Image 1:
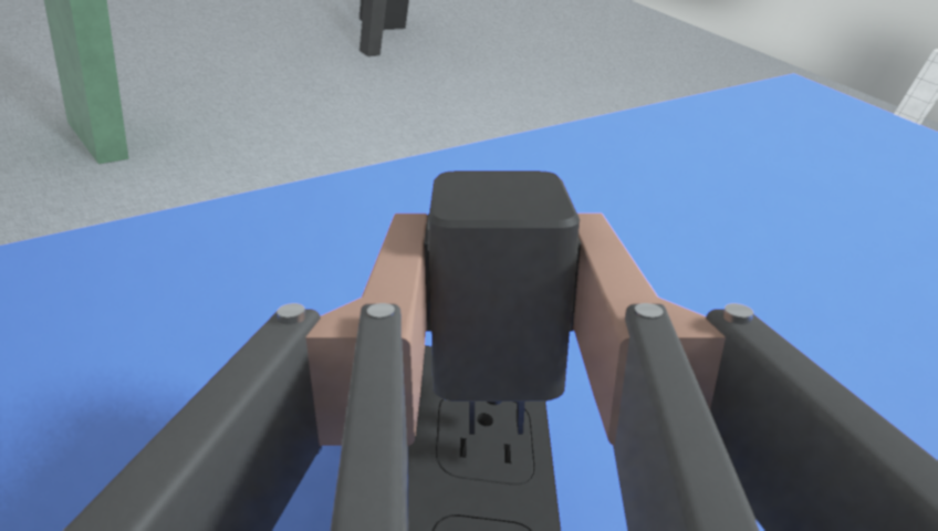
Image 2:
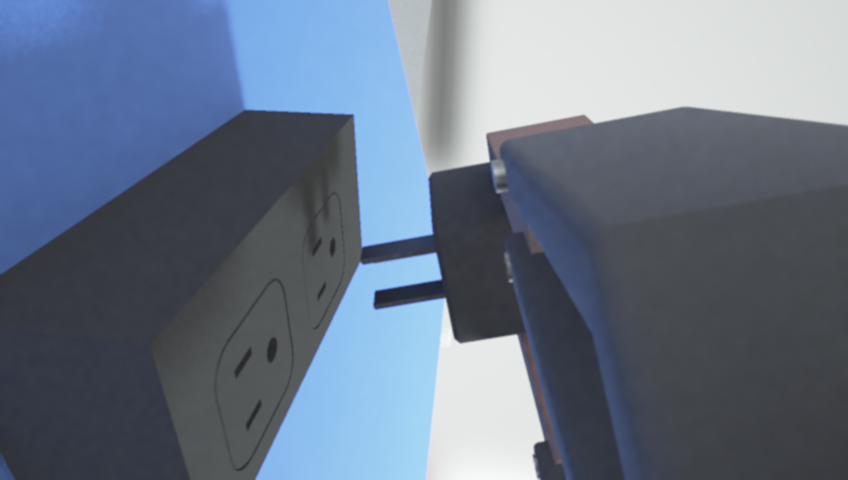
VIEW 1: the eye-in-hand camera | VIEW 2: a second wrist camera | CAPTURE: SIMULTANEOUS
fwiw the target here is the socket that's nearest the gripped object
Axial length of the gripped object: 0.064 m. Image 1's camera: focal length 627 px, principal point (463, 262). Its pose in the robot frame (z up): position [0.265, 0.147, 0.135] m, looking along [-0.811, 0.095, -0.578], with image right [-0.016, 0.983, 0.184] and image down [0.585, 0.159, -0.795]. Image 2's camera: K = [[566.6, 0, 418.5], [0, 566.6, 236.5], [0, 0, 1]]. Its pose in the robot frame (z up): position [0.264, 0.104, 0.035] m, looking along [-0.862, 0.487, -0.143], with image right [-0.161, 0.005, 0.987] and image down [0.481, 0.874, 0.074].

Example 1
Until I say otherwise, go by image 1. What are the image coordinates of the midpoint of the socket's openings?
(485, 435)
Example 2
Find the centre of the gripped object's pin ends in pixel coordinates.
(494, 414)
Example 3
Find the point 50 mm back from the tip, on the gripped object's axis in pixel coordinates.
(499, 248)
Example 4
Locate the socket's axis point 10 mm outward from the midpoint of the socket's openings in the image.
(492, 412)
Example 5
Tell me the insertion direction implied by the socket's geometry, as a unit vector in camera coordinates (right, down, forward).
[-0.18, 0.80, 0.58]
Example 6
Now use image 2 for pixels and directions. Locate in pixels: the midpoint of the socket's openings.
(325, 258)
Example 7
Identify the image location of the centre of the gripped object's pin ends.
(369, 267)
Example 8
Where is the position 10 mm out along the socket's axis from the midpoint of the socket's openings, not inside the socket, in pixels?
(364, 261)
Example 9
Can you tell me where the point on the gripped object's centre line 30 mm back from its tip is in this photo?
(490, 246)
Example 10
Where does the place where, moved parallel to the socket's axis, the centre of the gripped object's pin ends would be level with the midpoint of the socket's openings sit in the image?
(323, 263)
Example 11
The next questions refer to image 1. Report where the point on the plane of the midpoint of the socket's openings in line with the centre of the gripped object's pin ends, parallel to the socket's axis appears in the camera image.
(486, 441)
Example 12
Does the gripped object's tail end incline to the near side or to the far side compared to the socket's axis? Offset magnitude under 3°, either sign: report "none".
Far side
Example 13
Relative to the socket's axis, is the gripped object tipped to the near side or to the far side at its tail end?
Far side
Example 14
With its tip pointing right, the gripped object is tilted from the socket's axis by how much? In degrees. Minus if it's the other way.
13
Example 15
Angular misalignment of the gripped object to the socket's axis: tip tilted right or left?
Right
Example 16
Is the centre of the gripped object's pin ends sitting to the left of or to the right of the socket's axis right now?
Right
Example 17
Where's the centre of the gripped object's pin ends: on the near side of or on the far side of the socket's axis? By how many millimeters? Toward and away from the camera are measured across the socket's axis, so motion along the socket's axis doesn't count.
Near side, 2 mm
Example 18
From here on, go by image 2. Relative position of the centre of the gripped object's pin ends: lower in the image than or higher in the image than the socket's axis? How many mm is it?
Lower, 1 mm
